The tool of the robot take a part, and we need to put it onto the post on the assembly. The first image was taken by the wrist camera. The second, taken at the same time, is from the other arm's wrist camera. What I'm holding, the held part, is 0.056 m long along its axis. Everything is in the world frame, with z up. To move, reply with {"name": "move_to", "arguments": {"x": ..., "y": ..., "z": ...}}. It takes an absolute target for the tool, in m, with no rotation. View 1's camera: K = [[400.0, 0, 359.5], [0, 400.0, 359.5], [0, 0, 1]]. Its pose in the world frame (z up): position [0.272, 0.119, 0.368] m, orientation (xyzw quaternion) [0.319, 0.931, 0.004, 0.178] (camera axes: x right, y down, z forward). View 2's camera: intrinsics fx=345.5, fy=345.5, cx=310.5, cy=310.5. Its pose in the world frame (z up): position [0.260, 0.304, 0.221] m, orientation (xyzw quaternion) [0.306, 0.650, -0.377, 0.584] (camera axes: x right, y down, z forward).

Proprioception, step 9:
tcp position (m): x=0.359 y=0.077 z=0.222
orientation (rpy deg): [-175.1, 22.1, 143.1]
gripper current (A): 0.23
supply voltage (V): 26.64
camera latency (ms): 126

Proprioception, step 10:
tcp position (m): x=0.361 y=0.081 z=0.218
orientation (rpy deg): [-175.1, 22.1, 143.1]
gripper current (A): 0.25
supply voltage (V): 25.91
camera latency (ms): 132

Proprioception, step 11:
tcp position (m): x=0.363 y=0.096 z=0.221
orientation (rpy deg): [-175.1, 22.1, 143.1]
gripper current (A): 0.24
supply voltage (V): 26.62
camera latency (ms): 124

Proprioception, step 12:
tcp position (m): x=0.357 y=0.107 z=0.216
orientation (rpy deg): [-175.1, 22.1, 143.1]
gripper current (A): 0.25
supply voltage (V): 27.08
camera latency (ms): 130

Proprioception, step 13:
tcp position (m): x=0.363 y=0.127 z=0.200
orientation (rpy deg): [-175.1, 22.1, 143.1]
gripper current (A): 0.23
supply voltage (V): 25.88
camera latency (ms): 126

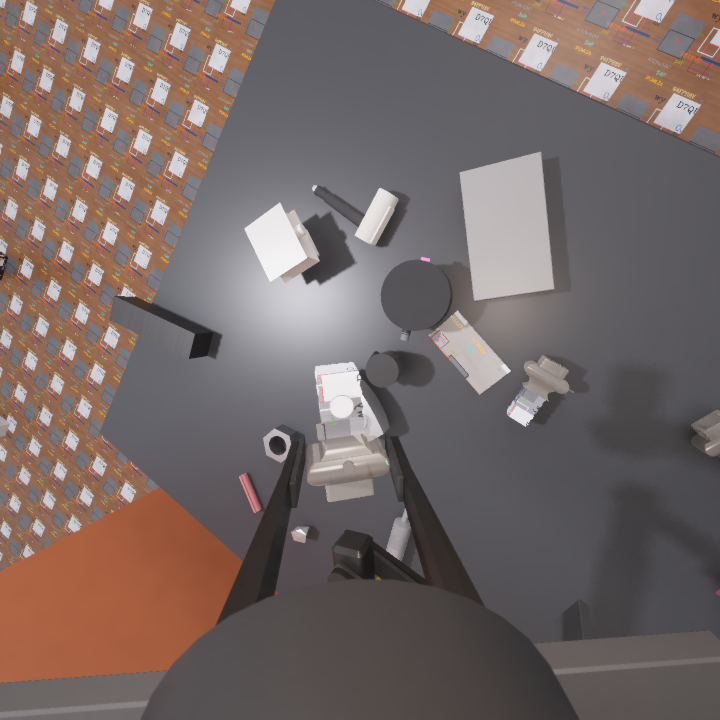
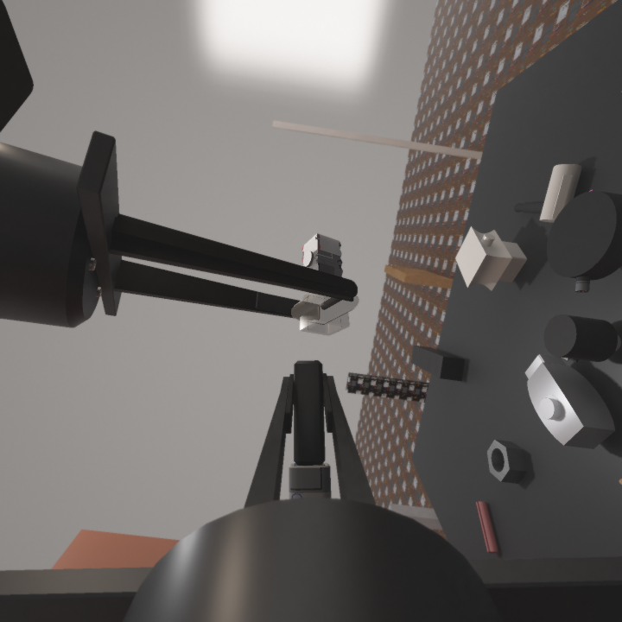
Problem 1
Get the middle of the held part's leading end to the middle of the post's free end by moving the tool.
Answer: {"name": "move_to", "arguments": {"x": 0.373, "y": 0.146, "z": 0.207}}
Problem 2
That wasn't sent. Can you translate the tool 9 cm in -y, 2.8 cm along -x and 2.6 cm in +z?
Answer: {"name": "move_to", "arguments": {"x": 0.335, "y": 0.037, "z": 0.226}}
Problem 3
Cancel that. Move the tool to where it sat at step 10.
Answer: {"name": "move_to", "arguments": {"x": 0.361, "y": 0.081, "z": 0.218}}
